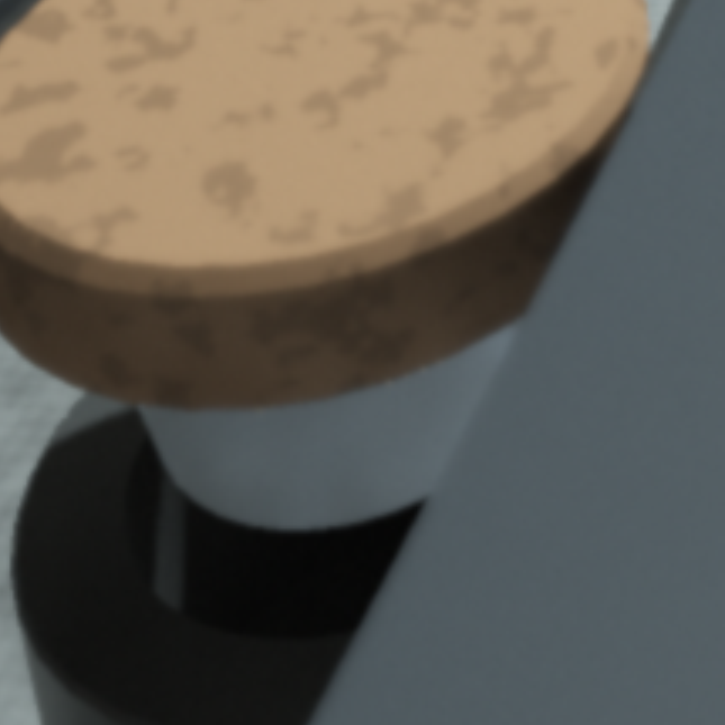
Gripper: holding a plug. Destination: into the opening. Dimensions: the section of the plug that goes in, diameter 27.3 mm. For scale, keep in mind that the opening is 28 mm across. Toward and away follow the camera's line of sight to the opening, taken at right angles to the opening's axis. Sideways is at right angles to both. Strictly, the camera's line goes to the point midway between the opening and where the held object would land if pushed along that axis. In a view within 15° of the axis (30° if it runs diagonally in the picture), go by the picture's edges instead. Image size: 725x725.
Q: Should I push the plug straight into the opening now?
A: Yes. It's lined up and straight, so push it straight in.

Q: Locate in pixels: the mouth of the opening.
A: [362, 442]

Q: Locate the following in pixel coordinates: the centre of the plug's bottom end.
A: [358, 372]

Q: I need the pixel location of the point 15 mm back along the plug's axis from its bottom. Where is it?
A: [334, 180]

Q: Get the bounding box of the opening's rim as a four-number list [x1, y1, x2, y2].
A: [123, 284, 585, 638]

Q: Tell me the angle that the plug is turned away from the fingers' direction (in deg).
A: 83°

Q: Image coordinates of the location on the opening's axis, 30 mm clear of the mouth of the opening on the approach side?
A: [313, 55]

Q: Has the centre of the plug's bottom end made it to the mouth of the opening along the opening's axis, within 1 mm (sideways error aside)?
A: No

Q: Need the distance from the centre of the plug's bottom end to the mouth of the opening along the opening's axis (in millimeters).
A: 6 mm

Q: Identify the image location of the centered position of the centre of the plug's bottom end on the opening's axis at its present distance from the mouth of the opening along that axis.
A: [353, 372]

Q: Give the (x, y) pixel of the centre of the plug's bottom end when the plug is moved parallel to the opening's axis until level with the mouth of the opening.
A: [367, 443]
